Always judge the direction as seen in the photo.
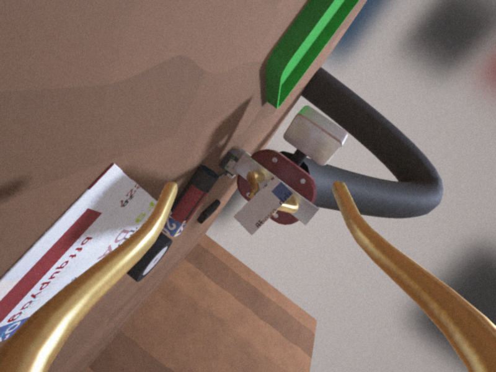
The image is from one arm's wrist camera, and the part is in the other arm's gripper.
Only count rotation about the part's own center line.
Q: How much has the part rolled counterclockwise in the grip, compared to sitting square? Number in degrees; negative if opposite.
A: -7.3
